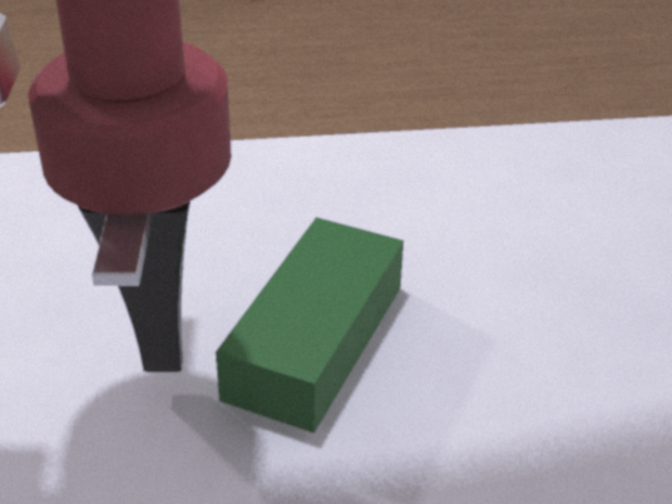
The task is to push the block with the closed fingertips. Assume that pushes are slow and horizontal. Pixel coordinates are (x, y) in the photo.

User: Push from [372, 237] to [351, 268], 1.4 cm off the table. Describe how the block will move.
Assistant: It slides along with almost no turn.

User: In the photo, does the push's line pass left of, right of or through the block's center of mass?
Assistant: Through it

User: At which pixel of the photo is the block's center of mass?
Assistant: [315, 317]

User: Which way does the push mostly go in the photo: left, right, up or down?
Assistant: down
